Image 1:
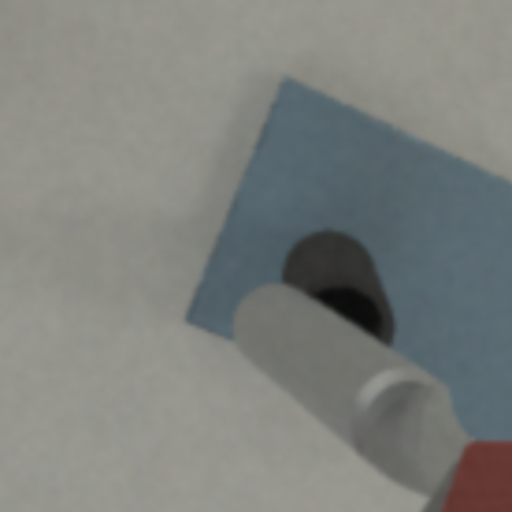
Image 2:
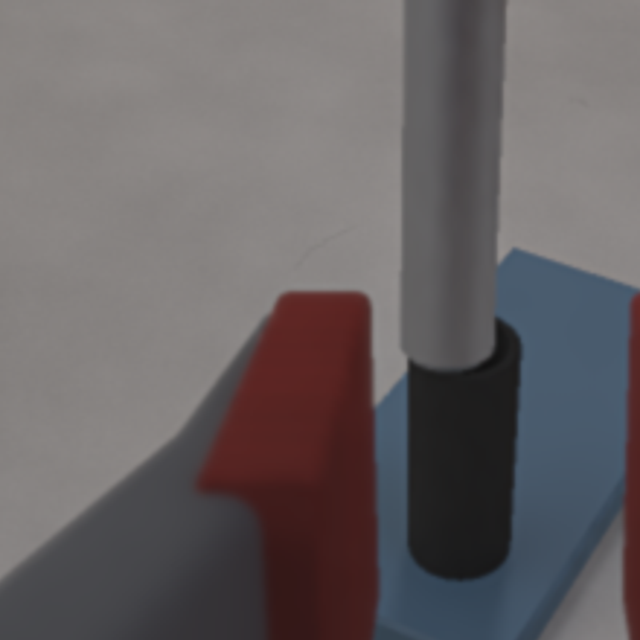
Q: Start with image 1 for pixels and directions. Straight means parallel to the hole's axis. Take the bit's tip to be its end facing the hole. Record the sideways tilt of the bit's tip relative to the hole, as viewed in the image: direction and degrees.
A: Left, 15°
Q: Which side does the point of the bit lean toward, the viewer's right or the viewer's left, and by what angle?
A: The viewer's left, 15°
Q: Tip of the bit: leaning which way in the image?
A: Left
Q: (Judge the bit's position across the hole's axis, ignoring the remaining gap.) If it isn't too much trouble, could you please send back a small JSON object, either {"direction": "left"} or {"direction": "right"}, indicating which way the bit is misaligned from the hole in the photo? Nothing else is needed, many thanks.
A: {"direction": "left"}
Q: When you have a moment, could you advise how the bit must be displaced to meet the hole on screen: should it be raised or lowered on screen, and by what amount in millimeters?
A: Lowered, 1.9 mm
